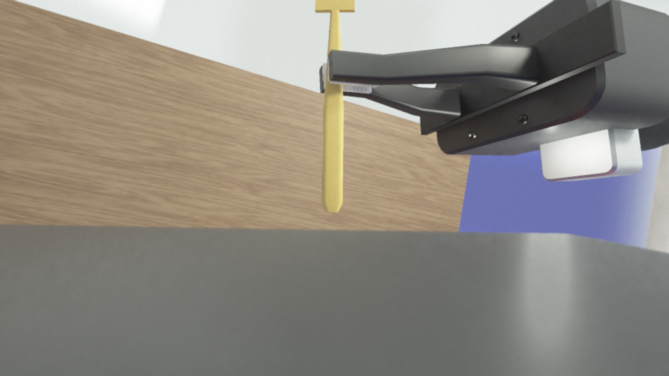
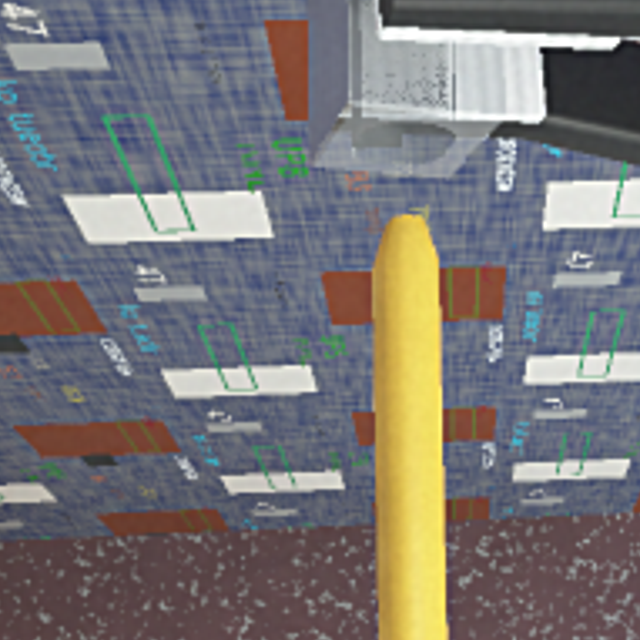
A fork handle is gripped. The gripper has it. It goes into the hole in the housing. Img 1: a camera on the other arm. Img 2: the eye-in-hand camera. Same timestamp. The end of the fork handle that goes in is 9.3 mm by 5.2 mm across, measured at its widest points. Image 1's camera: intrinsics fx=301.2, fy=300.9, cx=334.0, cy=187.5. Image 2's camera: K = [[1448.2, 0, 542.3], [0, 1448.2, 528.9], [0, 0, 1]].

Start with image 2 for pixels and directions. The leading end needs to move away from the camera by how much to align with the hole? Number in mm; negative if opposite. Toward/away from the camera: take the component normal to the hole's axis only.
8.5

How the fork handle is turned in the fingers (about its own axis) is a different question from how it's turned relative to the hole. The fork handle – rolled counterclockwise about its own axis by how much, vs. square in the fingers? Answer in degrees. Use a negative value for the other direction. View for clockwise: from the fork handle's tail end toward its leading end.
-20

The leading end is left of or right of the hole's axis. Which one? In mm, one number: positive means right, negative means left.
-0.1

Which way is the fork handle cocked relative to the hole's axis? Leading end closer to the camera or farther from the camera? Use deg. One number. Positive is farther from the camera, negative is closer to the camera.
0
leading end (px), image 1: (331, 211)
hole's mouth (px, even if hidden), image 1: (312, 235)
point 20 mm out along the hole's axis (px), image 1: (313, 189)
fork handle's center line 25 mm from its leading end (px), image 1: (332, 156)
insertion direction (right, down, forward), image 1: [-0.01, 1.00, -0.07]
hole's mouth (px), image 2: (403, 145)
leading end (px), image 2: (404, 223)
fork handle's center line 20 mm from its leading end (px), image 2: (408, 435)
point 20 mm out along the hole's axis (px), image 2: (407, 342)
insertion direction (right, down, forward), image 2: [-0.03, -1.00, 0.07]
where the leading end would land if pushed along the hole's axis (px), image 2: (401, 115)
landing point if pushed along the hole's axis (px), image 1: (331, 235)
